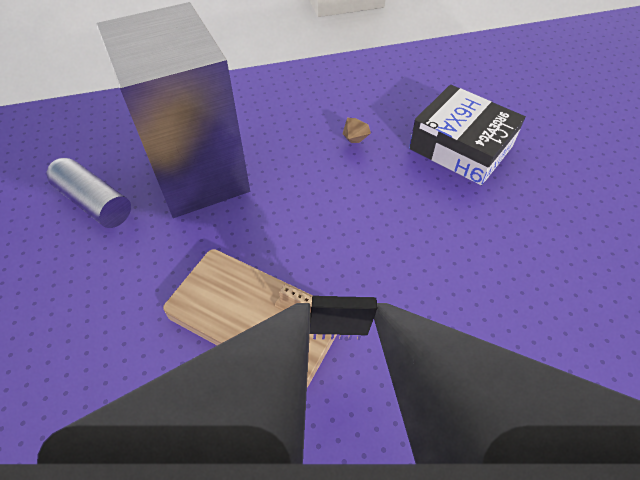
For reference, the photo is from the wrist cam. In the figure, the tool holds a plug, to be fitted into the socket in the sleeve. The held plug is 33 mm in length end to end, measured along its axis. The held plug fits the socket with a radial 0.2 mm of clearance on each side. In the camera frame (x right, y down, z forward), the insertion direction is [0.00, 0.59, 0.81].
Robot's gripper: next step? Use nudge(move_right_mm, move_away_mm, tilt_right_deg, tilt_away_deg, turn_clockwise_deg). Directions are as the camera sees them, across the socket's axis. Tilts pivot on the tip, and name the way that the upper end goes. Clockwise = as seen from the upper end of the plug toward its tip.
nudge(-14.0, 24.3, -3, 2, 28)
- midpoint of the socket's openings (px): (303, 297)
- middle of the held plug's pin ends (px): (336, 338)
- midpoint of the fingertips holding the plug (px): (341, 309)
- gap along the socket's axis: 11 mm
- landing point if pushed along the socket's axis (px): (335, 349)
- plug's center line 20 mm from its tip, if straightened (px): (338, 315)
